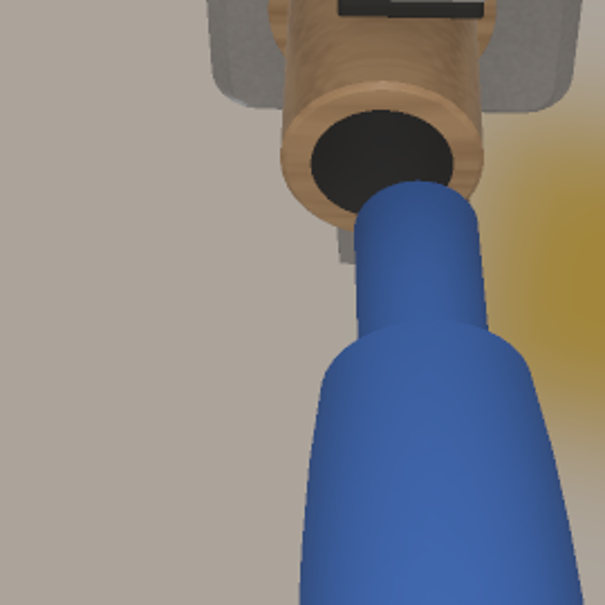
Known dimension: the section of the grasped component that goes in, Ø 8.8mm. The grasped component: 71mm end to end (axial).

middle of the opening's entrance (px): (382, 165)
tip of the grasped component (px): (415, 224)
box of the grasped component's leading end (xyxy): [357, 181, 474, 266]
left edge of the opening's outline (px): (310, 166)
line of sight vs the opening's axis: 41.8°
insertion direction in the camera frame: [-0.01, -0.78, 0.63]
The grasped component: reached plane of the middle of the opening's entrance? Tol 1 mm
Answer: yes
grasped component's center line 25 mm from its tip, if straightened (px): (420, 506)
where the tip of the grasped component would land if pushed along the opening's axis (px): (415, 216)
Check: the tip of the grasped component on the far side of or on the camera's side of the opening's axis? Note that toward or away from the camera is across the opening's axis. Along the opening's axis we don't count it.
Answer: far side
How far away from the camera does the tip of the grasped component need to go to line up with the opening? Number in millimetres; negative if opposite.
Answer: -4.9
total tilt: 1.9°
